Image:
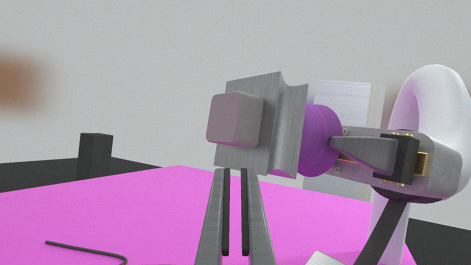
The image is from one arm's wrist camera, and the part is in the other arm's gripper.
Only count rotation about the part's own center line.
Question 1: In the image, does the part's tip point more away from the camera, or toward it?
Toward
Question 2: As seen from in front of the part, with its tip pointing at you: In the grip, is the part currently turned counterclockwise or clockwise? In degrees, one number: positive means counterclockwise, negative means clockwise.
4
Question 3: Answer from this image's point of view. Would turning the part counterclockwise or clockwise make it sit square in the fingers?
Clockwise
